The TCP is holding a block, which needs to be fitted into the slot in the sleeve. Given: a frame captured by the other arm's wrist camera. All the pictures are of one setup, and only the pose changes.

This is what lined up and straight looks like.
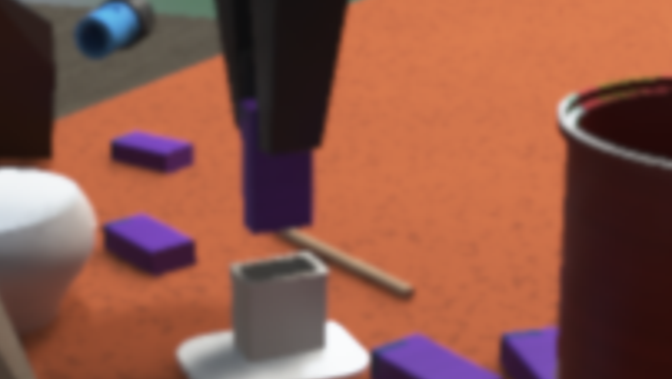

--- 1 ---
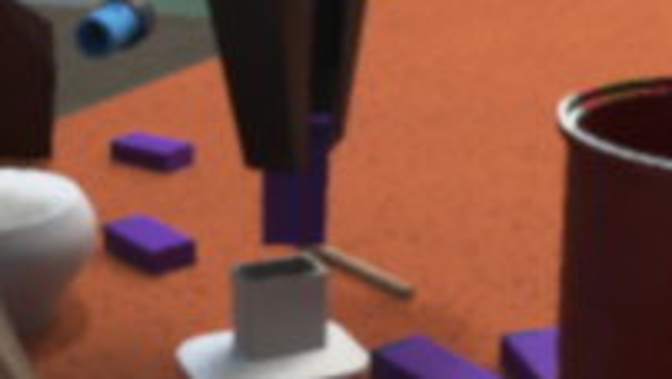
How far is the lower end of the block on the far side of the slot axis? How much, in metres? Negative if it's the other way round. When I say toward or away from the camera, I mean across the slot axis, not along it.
0.002
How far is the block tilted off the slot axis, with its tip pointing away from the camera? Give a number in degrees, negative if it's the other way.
-1
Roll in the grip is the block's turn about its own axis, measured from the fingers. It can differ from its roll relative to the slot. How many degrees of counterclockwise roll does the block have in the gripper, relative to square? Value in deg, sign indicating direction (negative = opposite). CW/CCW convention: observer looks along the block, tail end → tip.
26
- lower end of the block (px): (292, 240)
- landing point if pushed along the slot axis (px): (293, 264)
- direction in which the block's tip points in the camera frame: [0.00, 0.86, 0.50]

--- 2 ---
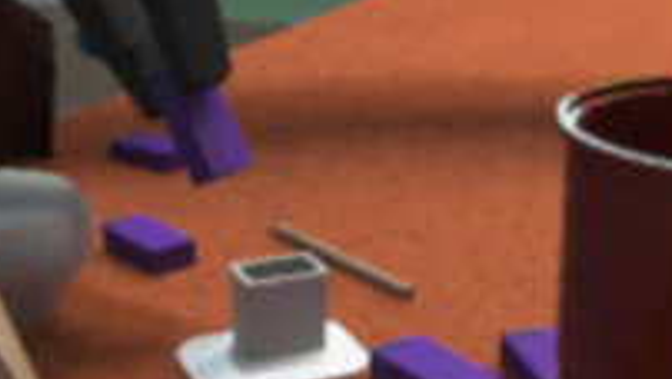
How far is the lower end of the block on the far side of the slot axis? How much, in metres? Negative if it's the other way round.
0.020
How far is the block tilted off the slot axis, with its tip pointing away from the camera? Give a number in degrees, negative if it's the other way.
-23
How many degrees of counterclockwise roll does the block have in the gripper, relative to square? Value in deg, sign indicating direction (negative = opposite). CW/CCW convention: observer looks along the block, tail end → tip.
10
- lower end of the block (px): (223, 176)
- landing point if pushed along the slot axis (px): (226, 239)
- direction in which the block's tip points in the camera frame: [0.41, 0.90, 0.12]

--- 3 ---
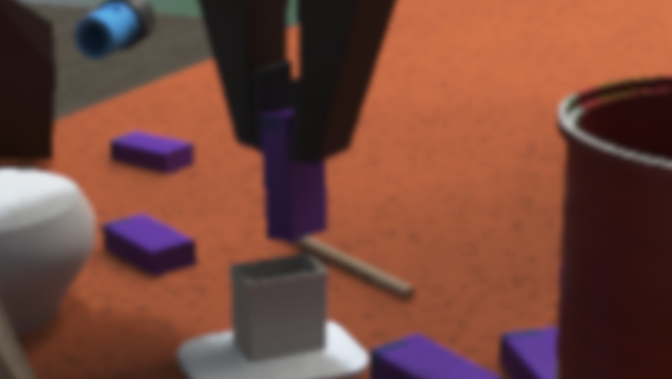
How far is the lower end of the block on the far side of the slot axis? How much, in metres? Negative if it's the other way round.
0.007
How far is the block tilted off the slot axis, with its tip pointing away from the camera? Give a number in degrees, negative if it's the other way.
-9
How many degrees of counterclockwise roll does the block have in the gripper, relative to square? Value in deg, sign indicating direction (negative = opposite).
-1
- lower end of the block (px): (297, 234)
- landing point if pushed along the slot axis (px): (297, 256)
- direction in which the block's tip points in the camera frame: [0.06, 0.93, 0.37]

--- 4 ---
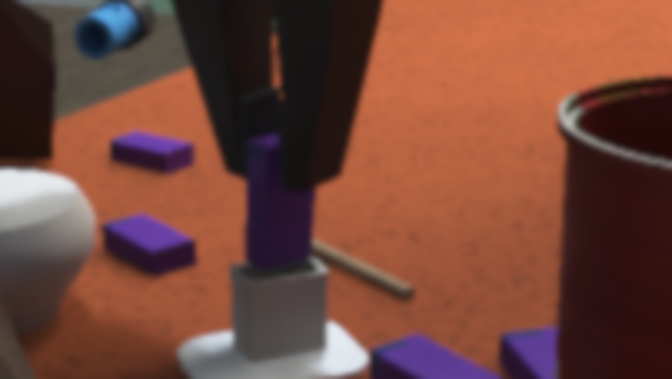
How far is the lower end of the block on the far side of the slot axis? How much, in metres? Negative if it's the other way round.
0.002
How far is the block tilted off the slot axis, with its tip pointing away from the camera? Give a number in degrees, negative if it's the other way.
-1
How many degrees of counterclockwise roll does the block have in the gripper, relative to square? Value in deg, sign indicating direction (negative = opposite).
-10
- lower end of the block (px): (277, 259)
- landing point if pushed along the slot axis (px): (277, 264)
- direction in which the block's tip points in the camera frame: [-0.03, 0.87, 0.49]

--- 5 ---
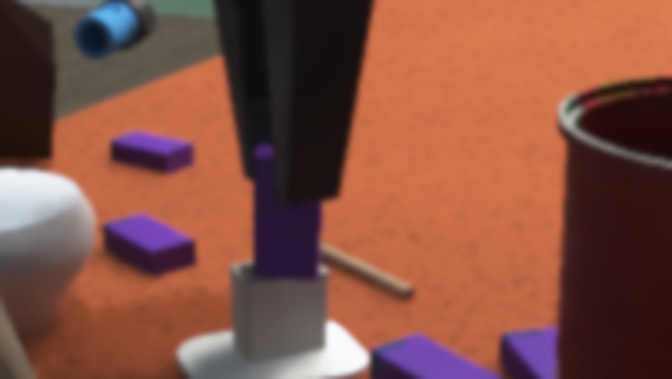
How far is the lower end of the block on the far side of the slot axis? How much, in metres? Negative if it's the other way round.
-0.005
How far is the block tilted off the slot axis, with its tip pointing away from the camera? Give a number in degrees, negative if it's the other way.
0
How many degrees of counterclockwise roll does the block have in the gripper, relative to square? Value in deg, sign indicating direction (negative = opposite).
-27
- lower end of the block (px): (286, 272)
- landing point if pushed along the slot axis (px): (286, 276)
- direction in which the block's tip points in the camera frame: [-0.01, 0.86, 0.52]
